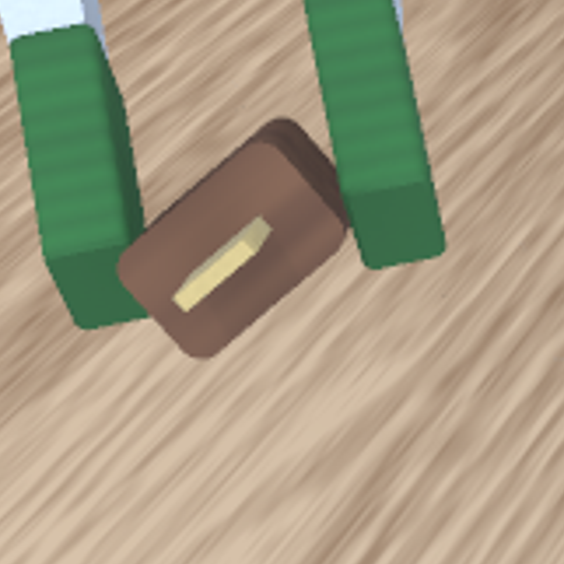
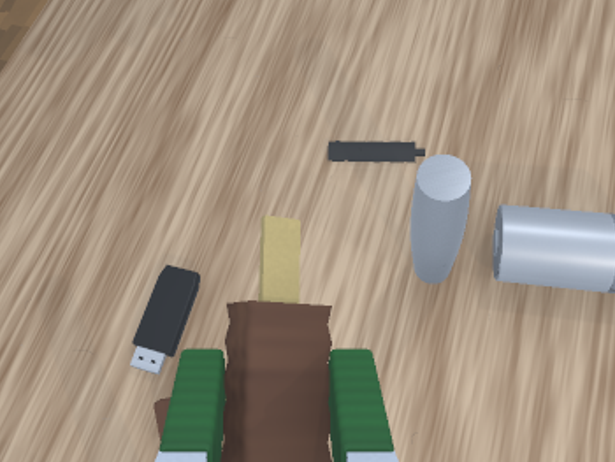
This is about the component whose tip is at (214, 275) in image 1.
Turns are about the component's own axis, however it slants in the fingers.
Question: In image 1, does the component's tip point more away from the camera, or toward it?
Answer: Toward
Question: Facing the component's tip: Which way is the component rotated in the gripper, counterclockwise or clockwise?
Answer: Counterclockwise
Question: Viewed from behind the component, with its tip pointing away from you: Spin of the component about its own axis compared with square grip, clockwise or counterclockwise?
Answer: Clockwise
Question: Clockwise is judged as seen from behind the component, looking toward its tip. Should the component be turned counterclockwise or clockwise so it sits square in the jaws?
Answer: Counterclockwise
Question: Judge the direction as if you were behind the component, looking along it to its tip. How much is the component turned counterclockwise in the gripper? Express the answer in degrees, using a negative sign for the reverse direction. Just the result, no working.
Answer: -28
